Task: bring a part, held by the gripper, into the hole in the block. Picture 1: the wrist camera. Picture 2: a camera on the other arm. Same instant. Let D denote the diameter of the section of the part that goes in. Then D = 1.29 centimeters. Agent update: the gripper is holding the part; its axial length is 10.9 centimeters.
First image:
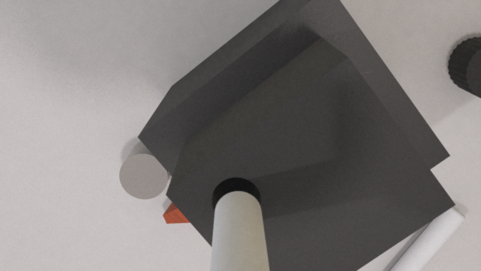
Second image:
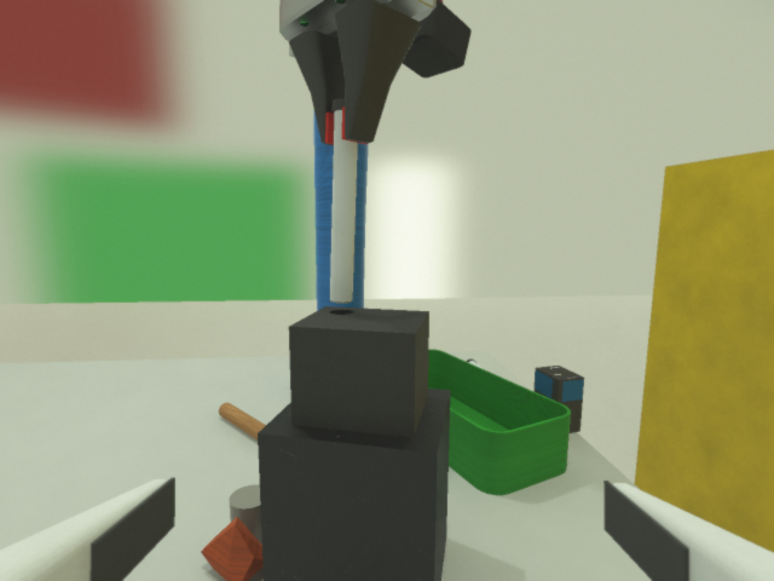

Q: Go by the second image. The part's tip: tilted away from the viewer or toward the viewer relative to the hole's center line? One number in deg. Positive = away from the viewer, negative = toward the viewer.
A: 0

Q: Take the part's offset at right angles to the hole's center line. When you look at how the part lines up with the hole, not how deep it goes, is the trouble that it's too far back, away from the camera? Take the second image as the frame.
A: No

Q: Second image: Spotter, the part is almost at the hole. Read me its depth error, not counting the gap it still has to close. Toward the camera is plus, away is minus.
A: +1 mm
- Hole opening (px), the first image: [236, 200]
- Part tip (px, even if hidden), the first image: [238, 211]
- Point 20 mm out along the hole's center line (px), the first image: [235, 231]
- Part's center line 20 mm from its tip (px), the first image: [238, 243]
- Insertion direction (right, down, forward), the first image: [0.01, -0.28, 0.96]
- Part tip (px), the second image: [341, 301]
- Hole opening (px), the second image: [341, 312]
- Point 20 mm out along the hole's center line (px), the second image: [341, 277]
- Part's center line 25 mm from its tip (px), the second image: [342, 257]
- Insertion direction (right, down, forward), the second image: [0.00, 0.99, 0.16]
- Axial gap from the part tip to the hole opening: 6 mm
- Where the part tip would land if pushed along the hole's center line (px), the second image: [341, 312]
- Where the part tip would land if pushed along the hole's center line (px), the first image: [238, 202]
